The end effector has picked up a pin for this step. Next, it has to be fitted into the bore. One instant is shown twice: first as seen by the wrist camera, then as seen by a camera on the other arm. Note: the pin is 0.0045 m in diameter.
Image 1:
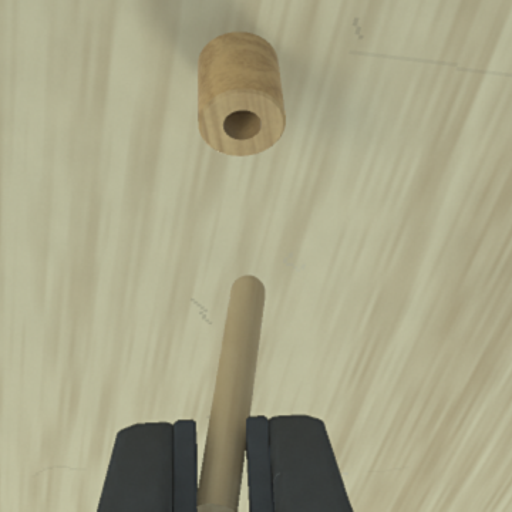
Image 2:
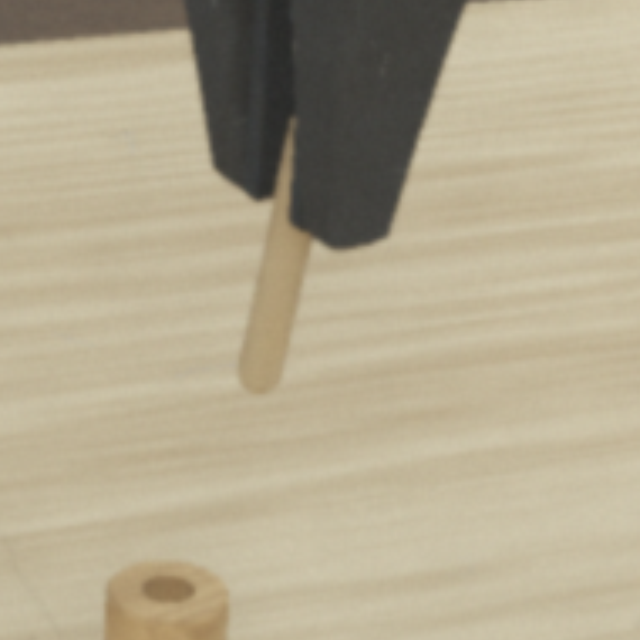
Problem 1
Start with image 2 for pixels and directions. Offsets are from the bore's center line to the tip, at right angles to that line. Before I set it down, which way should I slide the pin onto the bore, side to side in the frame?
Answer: Left
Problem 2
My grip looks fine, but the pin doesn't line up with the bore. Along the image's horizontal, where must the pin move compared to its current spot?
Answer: To the left of it.
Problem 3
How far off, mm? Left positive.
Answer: -7.6 mm
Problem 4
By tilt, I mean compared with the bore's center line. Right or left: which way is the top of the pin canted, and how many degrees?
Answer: Right, 7 degrees
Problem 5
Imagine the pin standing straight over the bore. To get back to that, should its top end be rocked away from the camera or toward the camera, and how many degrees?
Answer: Away from the camera, 7 degrees.
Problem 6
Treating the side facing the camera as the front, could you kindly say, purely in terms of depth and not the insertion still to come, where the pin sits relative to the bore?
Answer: Behind it
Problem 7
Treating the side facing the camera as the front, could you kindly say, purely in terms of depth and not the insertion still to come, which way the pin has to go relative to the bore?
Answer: Toward the front
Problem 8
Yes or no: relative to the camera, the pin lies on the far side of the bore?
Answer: Yes
